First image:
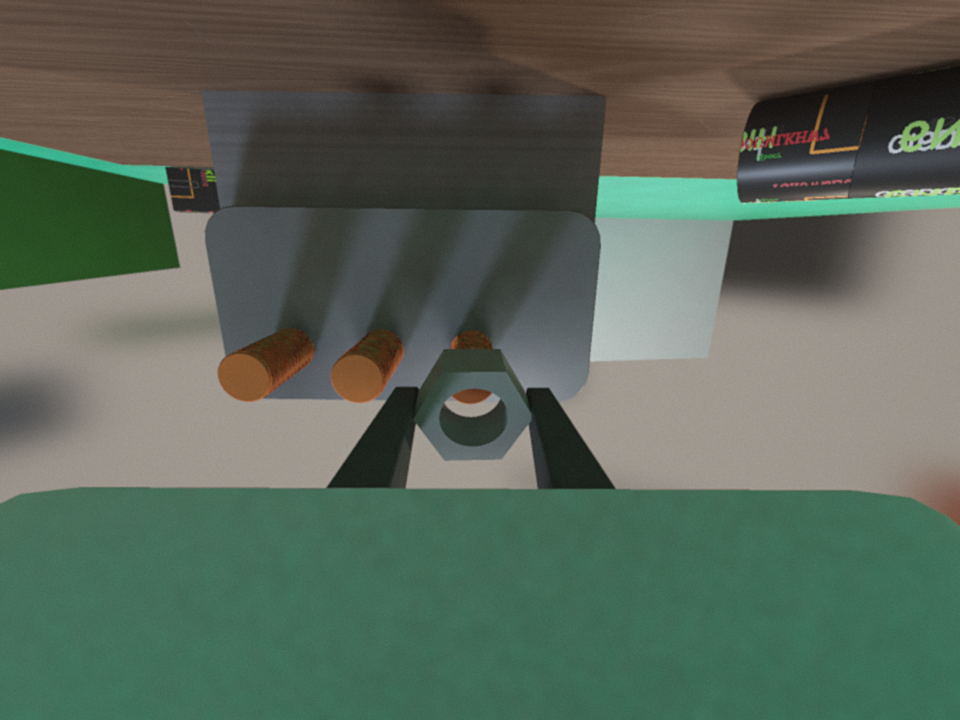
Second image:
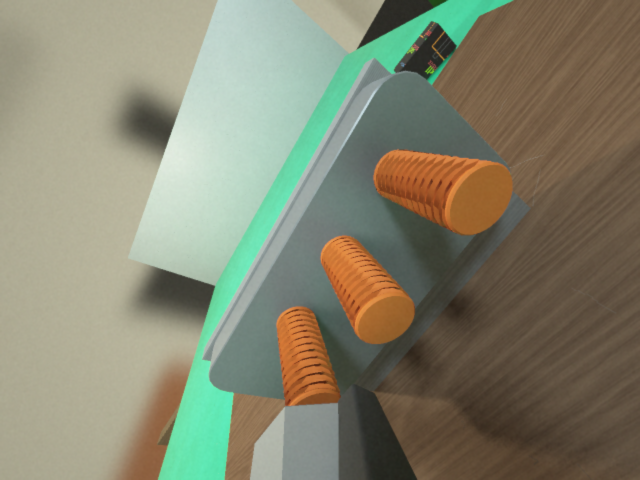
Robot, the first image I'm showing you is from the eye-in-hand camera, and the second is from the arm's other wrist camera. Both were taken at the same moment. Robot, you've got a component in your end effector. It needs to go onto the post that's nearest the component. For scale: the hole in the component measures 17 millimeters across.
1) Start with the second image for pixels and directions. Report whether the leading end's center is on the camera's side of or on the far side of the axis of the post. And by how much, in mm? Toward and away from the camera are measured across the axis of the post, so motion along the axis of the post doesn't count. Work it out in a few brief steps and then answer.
The second image: leading end at [316, 437], post at [315, 411]
The first image: leading end at [471, 390], post at [470, 380]
Let g be the gap along the axis, d the offset away from the second image's camera, and s the offset to the right in the second image
s ≈ -1.1 mm
In the second image it looks 5.0 mm out along the axis: 0.88 g + 0.47 d = 5.0
In the first image it looks 2.9 mm out along the axis: 0.34 g - 0.62 d - 0.71 s = 2.9
Solving: g = 5.8 mm, d = -0.2 mm
Final answer: camera's side, 0.2 mm

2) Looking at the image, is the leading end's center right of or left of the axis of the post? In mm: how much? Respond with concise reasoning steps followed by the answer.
Leading end at [316, 437], post at [315, 411]
Gap along the axis ≈ 5.8 mm
Pushed straight on, it lands at [311, 411]
Its miss has a component of 4.2 px left
Scale that way ≈ 3.82 px/mm
Offset = 4.2 / 3.82 = 1.1 mm
Final answer: left, 1.1 mm

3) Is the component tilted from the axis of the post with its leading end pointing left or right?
right

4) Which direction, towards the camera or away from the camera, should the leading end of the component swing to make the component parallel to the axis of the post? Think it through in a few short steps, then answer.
If it were straight, the component would be seen about 66° from end-on
It's seen about 63° from end-on
Its rear end leans 66 - 63 = 3° towards the camera, so its leading end points away from the camera
Final answer: towards

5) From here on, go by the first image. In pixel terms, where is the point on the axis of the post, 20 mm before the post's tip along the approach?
[468, 408]

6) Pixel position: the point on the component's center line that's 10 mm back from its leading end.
[473, 410]

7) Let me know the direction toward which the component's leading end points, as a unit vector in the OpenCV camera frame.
[-0.05, -0.43, 0.90]

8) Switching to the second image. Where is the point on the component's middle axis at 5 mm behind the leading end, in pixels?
[318, 463]

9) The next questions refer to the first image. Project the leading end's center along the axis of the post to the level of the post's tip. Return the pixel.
[471, 383]
